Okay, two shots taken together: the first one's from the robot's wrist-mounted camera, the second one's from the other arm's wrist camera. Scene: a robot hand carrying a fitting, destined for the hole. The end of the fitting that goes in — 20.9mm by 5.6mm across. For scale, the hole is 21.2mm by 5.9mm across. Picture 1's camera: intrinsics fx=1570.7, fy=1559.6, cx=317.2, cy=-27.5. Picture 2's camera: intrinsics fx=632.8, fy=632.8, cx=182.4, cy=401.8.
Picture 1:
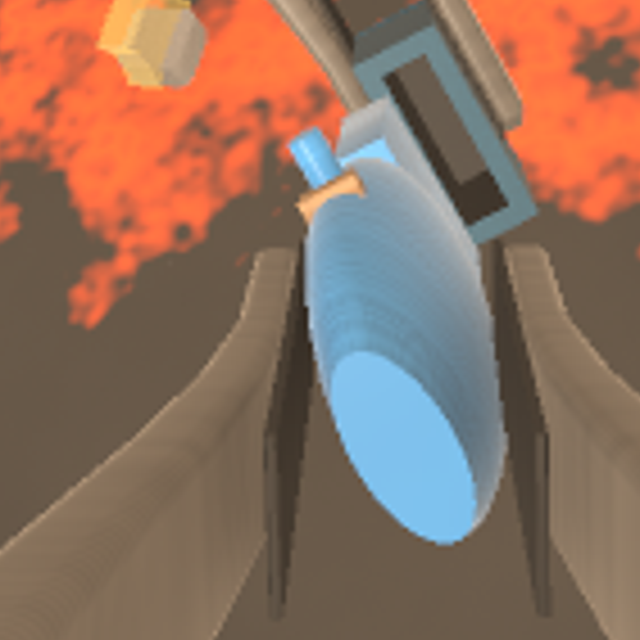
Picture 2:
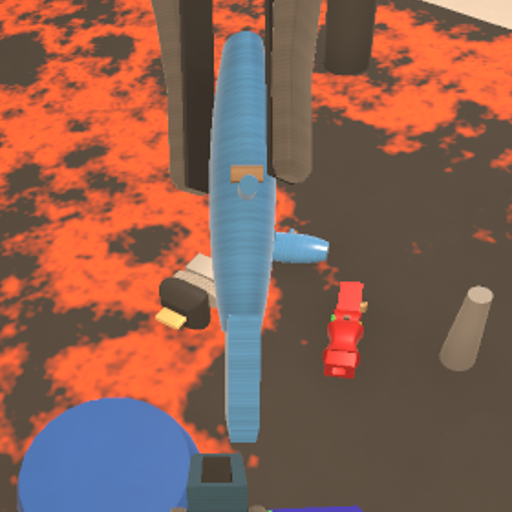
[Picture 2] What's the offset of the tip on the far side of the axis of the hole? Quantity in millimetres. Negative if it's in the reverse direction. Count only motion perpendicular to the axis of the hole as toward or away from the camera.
0

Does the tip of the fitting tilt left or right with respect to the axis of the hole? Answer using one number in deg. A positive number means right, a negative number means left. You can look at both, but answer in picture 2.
-1

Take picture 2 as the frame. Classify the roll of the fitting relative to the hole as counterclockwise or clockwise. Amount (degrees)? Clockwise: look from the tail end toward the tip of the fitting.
Counterclockwise, 1°

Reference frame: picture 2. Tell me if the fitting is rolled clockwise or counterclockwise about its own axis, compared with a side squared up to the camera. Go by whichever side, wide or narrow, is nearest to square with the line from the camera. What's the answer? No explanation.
Counterclockwise

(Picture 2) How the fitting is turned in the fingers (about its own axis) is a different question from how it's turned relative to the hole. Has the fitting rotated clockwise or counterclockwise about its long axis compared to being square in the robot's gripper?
Counterclockwise
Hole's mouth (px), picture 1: (445, 141)
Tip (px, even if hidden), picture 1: (411, 177)
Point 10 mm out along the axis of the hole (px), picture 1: (448, 161)
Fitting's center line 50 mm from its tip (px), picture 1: (406, 336)
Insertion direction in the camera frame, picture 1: [0.04, -0.13, 0.99]
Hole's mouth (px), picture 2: (216, 468)
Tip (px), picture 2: (240, 433)
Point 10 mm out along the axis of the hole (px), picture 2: (215, 419)
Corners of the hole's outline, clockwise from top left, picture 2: (202, 456), (229, 455), (232, 482), (201, 482)
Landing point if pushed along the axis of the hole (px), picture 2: (241, 467)
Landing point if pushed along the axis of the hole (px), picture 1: (410, 162)
